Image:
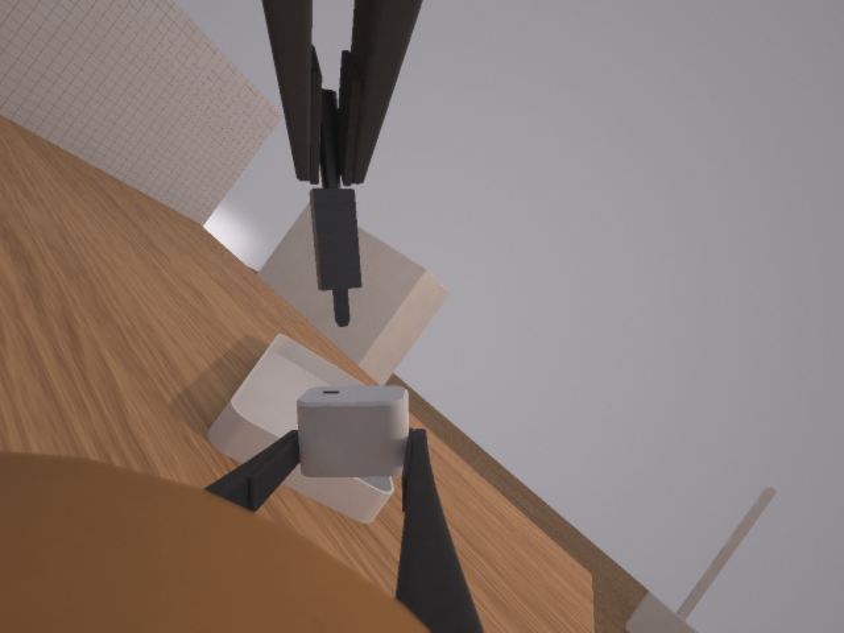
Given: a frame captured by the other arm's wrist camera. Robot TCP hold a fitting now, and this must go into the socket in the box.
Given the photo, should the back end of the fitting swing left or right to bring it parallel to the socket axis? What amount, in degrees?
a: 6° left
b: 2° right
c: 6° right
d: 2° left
b

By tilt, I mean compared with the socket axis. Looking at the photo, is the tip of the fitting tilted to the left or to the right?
To the right.

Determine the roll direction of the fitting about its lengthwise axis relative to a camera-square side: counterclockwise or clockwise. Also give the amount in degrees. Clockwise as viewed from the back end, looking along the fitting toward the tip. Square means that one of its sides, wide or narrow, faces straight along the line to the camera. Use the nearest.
Unclear from this view: somewhere between 6° clockwise and 36° counterclockwise. A closer look or another angle would help.

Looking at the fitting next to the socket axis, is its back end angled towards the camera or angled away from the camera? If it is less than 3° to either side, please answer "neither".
neither

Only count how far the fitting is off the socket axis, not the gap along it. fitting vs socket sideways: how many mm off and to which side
4.0 mm, right

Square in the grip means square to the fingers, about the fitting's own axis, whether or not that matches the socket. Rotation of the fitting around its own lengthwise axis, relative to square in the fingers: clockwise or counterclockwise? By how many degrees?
Hard to tell from this view: probably between 26° clockwise and 16° counterclockwise. A closer look or another angle would help.

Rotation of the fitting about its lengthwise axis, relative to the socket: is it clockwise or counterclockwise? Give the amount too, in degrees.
Can't tell exactly from this view: probably between 4° counterclockwise and 47° counterclockwise. I'd look again from closer, or from another side.

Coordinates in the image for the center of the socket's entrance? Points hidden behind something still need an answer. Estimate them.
[331, 392]

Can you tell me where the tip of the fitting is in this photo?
[343, 326]

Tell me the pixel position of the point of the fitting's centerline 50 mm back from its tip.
[326, 132]

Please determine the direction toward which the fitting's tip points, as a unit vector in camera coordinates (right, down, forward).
[0.05, 0.99, 0.15]

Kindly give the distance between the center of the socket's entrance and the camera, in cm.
10.9 cm

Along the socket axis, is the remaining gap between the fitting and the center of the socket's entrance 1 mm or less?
no

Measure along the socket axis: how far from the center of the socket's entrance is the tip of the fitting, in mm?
17.7 mm

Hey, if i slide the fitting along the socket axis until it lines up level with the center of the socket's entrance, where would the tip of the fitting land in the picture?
[345, 388]

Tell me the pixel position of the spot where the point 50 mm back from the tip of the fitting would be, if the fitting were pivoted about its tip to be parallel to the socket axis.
[334, 133]

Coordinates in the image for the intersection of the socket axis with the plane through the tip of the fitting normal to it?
[327, 328]

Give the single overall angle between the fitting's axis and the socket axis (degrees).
2°
